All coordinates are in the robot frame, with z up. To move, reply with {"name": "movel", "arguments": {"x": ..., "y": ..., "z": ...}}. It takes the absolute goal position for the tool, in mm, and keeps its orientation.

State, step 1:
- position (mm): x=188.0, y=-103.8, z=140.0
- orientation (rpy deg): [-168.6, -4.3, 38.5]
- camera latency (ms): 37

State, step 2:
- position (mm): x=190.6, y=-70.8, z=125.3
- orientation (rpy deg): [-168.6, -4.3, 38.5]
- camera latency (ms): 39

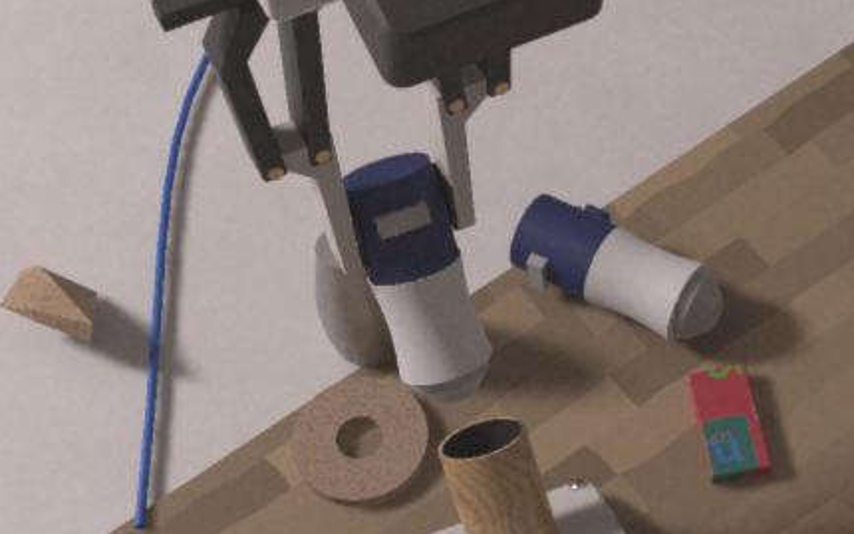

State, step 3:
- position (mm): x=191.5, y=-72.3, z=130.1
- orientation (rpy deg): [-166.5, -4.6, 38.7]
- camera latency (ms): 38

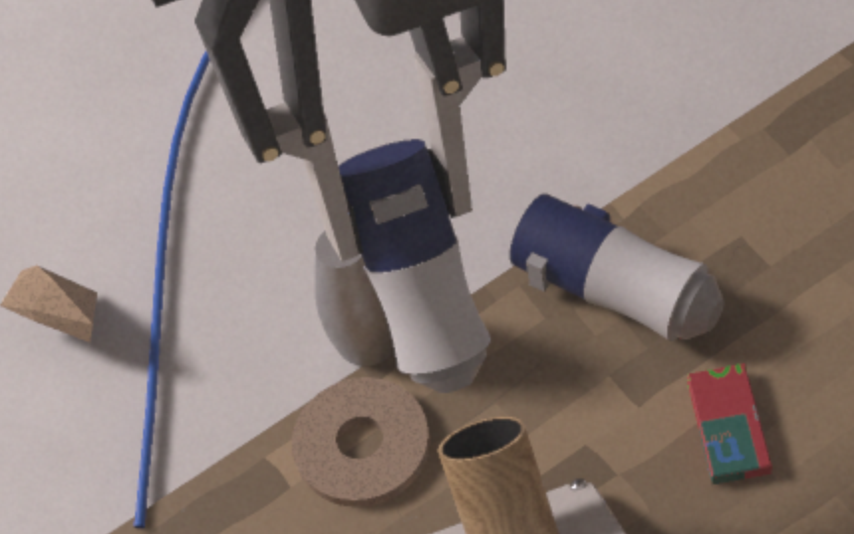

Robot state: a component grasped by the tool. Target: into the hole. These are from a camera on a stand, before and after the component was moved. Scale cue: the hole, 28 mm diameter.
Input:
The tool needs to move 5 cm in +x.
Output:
{"name": "movel", "arguments": {"x": 241.5, "y": -72.3, "z": 130.1}}

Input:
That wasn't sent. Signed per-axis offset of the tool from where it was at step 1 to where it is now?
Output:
x=3.5, y=31.5, z=-9.9
